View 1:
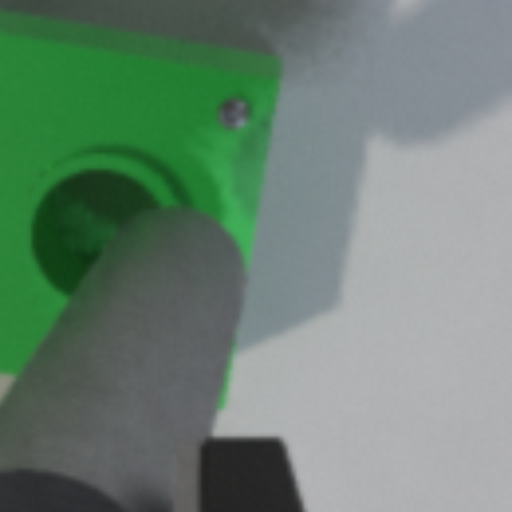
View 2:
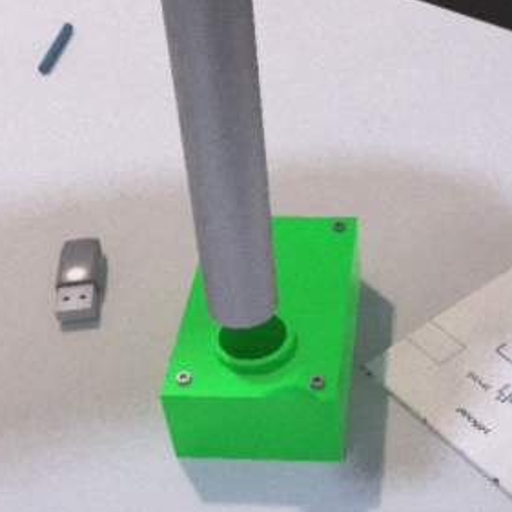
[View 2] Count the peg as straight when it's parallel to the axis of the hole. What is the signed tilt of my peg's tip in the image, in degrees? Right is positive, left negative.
-2°

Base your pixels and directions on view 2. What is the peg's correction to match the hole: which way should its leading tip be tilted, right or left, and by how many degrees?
Right, 2 degrees

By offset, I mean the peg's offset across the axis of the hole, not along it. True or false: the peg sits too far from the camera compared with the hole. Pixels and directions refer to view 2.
False

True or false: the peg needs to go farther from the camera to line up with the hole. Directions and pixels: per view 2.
True

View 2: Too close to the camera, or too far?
Too close.

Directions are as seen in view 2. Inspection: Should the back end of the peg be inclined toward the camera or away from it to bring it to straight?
The back end should be inclined 2° toward the camera.

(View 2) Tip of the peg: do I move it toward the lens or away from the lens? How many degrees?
Away from the lens, 2°
